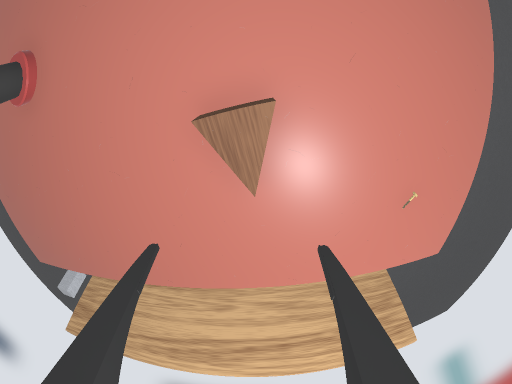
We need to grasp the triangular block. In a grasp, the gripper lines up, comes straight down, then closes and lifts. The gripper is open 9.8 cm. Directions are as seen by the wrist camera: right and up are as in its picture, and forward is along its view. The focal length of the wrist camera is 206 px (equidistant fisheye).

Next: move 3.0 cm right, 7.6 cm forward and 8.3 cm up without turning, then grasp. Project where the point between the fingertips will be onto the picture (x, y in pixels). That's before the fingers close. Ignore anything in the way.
[275, 140]

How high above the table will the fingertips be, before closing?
1.7 cm

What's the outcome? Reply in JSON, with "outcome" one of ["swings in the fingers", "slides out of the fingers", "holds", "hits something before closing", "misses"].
{"outcome": "hits something before closing"}
